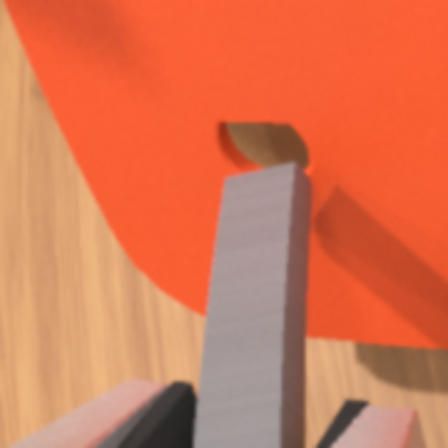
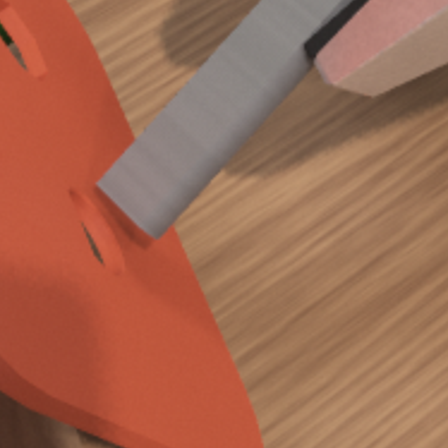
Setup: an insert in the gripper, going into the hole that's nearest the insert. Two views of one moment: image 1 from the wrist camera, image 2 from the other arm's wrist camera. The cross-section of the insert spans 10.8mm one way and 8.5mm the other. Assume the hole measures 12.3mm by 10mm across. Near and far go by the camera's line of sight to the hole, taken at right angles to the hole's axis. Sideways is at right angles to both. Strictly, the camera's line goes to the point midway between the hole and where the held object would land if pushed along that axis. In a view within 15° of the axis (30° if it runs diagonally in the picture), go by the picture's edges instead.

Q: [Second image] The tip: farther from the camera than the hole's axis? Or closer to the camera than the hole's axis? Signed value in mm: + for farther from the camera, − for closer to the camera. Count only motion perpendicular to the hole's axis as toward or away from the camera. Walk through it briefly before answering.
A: The second image: tip at (127, 211), hole at (96, 232)
The first image: tip at (268, 189), hole at (262, 149)
Let g be the gap along the axis, d the offset away from the second image's camera, and s the offset downward in the second image
s ≈ -0.2 mm
In the second image it looks 4.8 mm out along the axis: 0.96 g + 0.28 d = 4.8
In the first image it looks 2.9 mm across the axis (right is positive): 0.94 d - 0.34 s = 2.9
Solving: g = 4.1 mm, d = 3.0 mm
=> 3.0
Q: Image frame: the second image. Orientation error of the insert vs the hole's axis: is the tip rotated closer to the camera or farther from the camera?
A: Closer
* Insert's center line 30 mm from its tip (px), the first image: (252, 390)
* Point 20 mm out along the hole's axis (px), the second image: (228, 151)
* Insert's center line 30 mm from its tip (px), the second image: (283, 37)
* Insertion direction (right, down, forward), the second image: [-0.83, 0.52, 0.20]
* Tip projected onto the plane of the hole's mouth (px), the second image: (101, 227)
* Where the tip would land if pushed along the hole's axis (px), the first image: (280, 166)
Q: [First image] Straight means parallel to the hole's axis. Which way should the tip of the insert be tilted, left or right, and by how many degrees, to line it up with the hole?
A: Right, 14 degrees
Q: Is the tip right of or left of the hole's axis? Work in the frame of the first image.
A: Right
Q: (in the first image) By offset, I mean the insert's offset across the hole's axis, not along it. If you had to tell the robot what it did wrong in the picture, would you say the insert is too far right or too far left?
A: I'd say it's too far right.
